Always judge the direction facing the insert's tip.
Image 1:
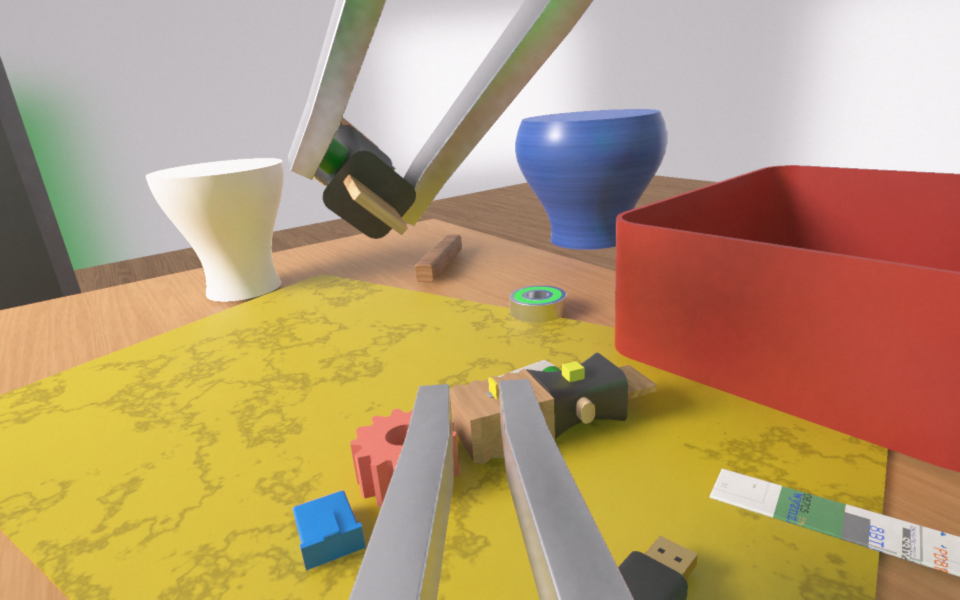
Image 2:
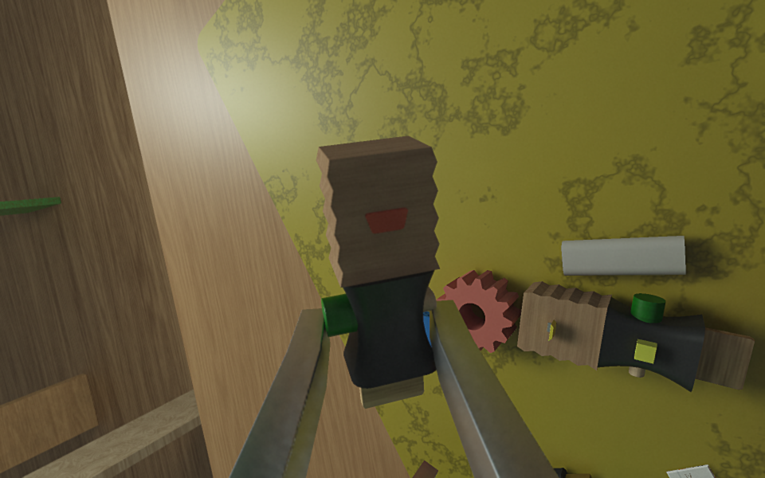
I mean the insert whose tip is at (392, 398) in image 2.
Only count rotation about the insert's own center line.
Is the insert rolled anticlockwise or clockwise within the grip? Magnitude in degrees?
13° clockwise
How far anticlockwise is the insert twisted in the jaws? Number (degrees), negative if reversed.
-13
